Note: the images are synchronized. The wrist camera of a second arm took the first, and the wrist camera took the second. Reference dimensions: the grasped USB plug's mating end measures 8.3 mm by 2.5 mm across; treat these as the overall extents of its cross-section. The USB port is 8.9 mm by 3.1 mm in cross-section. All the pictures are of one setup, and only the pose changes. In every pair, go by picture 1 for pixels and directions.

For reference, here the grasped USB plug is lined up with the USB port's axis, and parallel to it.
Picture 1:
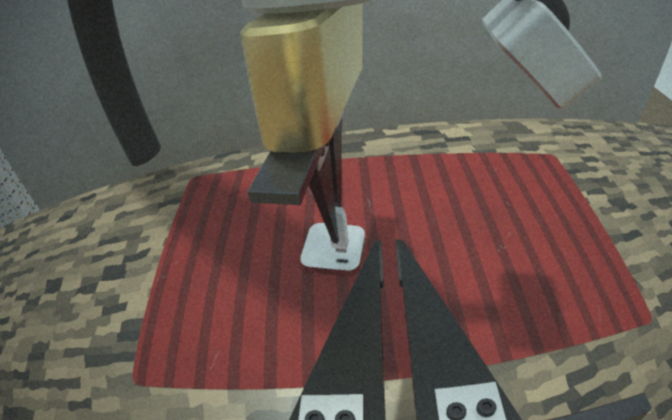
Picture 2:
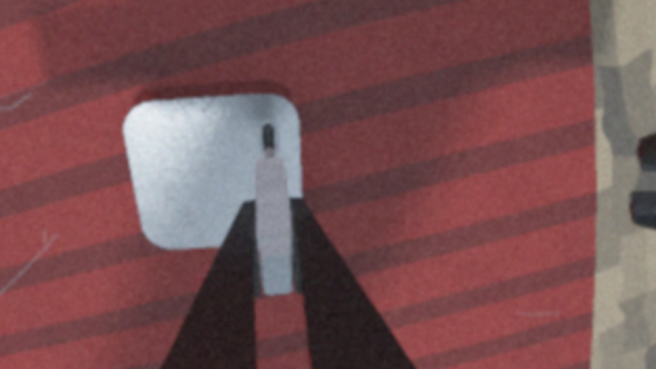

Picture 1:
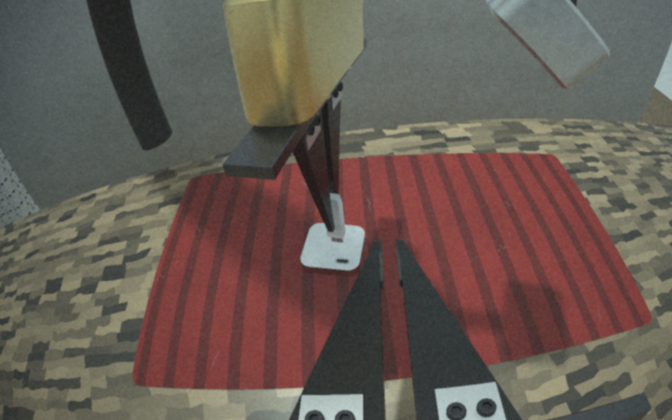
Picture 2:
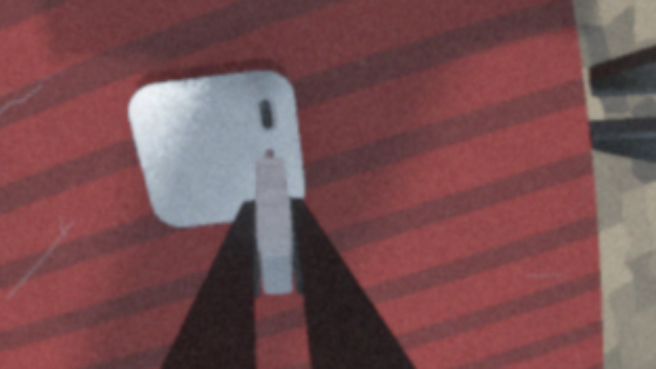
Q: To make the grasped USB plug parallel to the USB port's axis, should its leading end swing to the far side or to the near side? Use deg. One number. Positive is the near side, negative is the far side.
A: 0
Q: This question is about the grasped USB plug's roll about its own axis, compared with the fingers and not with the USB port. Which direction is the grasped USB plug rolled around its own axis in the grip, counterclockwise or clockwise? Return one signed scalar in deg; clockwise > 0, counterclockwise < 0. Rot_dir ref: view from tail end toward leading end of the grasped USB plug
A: 0
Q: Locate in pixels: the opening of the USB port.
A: [342, 261]
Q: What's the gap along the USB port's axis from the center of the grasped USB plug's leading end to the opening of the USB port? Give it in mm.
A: 22.6 mm
